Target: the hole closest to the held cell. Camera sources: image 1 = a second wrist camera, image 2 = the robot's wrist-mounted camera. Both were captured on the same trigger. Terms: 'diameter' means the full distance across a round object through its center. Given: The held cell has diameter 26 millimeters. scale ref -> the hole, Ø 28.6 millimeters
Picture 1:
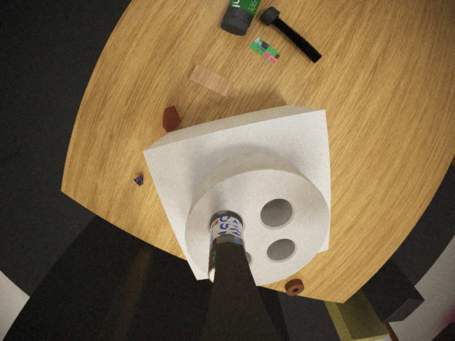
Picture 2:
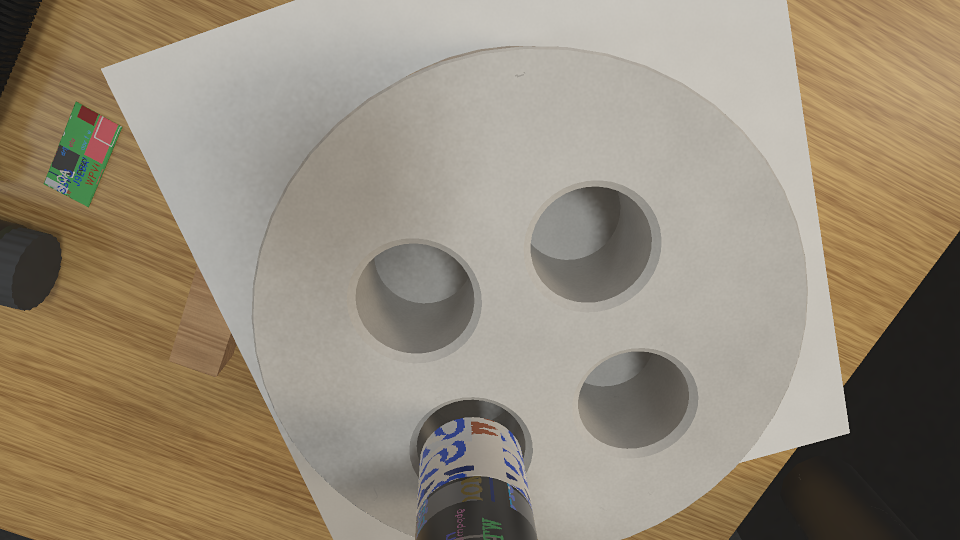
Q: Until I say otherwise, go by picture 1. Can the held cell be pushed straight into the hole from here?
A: Yes. It's lined up and straight, so push it straight in.
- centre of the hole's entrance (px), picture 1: (226, 226)
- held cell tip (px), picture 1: (226, 228)
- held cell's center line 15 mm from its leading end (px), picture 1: (227, 240)
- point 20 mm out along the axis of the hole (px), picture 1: (227, 241)
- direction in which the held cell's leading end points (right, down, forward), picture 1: [-0.03, -0.36, 0.93]
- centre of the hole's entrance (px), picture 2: (471, 451)
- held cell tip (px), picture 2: (471, 460)
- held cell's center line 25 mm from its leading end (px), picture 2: (475, 531)
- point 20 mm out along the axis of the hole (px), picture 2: (471, 503)
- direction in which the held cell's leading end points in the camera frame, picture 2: [-0.05, -0.33, 0.94]
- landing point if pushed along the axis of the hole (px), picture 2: (471, 451)
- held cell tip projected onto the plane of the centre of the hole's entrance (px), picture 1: (226, 226)

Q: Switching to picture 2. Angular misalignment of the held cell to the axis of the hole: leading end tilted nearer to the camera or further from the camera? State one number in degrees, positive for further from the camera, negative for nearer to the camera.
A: 0
